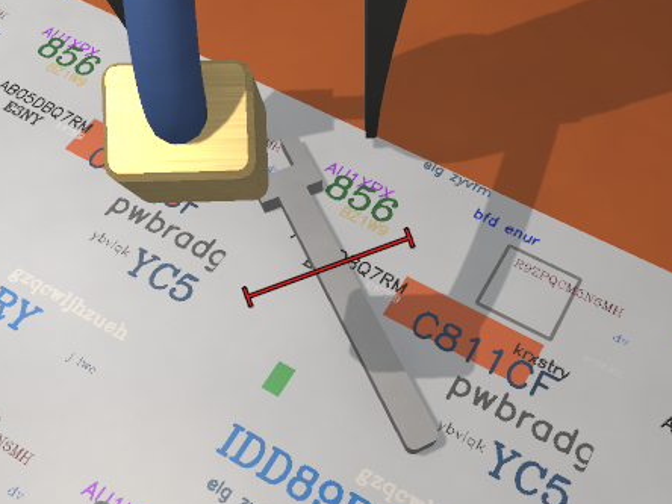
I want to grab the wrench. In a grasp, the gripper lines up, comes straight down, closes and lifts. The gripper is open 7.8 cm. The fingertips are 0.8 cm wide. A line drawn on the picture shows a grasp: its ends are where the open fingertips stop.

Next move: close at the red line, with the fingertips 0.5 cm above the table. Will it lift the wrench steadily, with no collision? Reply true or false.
true
